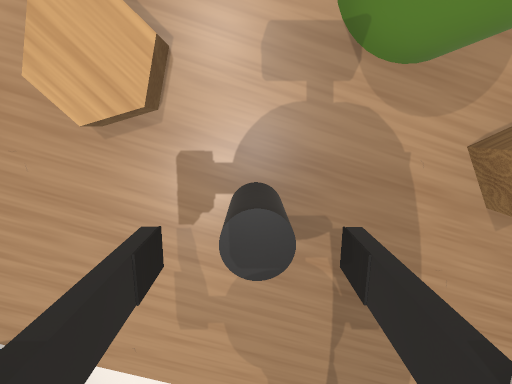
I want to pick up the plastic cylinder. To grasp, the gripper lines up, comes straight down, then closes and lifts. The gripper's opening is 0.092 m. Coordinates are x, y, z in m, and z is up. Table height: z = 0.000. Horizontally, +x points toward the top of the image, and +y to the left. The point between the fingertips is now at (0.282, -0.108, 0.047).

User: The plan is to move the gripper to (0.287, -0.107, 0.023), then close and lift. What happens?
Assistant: It's held firmly, and lifts cleanly.
